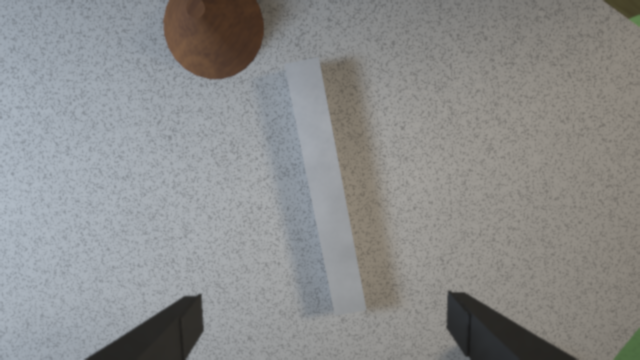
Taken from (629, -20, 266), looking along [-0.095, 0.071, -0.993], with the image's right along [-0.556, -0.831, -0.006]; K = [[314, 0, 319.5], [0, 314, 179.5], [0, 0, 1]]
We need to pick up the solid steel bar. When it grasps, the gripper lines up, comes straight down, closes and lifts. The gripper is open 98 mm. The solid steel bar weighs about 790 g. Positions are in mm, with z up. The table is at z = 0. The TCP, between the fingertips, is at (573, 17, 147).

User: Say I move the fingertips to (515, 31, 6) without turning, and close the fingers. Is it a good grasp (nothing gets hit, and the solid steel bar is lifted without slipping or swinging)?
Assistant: No.

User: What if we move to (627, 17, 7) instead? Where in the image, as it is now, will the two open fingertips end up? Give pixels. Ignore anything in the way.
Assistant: (227, 169) and (345, 168)

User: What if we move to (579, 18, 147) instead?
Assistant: (191, 300) and (435, 297)

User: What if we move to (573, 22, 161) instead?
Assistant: (175, 341) and (448, 338)

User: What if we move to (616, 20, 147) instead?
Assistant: (130, 230) and (381, 227)
